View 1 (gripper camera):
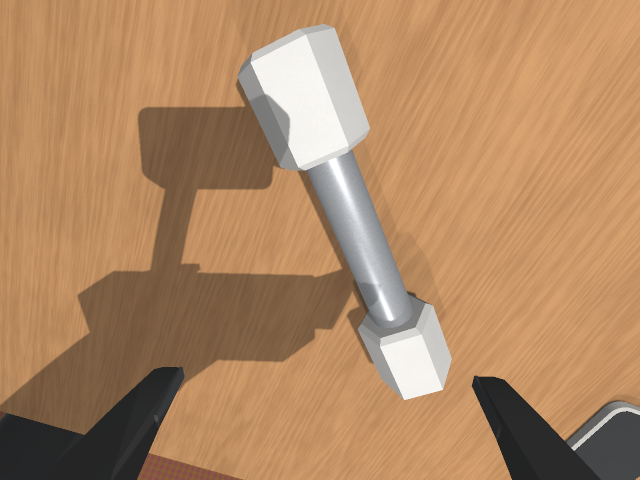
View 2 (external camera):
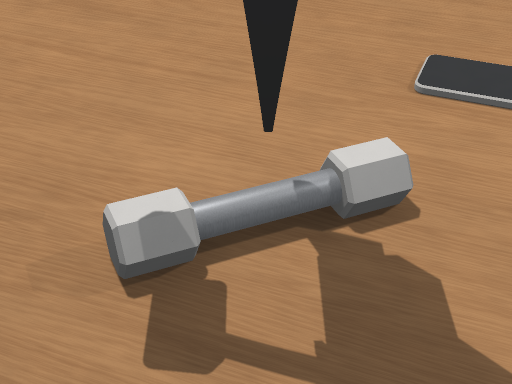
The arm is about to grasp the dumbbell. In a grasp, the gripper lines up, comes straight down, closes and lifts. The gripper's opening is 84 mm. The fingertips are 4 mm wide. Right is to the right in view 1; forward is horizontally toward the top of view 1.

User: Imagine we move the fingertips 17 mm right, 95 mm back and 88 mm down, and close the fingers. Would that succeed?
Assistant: No.

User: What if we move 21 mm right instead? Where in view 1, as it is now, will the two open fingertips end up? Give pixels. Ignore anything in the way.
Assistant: (254, 373) and (546, 382)

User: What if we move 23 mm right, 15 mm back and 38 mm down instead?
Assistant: (282, 329) and (488, 334)

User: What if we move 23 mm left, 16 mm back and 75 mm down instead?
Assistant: (203, 282) and (366, 286)
